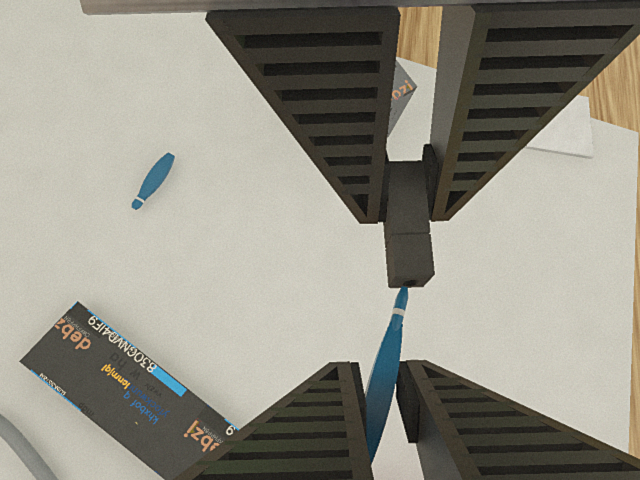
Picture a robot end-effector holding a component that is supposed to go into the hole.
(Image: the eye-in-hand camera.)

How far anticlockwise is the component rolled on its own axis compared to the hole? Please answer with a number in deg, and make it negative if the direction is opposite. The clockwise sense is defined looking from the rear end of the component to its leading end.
1

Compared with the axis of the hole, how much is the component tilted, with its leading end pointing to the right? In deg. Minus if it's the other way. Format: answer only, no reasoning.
17

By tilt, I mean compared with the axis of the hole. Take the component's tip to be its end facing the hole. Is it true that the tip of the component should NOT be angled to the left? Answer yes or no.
no

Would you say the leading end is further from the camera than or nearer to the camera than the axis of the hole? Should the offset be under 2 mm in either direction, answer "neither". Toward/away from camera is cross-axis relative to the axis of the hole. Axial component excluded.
neither

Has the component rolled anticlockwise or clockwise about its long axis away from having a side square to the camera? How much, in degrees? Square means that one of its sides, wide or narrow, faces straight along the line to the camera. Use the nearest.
4 degrees clockwise

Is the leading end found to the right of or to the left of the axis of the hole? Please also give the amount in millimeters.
1 mm left

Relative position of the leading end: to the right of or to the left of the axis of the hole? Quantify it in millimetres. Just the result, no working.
1 mm left

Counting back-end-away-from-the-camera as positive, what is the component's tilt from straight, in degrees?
-9 degrees

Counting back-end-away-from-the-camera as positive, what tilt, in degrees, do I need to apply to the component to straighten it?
9 degrees

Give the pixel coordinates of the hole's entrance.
[410, 283]

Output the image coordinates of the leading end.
[404, 288]

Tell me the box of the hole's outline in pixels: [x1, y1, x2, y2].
[402, 280, 419, 285]

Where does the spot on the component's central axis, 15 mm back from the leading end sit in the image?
[385, 364]

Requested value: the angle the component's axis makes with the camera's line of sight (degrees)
71

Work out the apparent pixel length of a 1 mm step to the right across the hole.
5.2

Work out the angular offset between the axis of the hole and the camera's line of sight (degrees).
78

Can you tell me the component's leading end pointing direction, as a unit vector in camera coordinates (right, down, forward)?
[0.28, -0.89, 0.36]

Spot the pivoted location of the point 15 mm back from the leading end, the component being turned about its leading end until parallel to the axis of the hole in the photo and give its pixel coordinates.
[411, 368]

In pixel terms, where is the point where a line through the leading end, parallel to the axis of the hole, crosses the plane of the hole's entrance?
[403, 282]
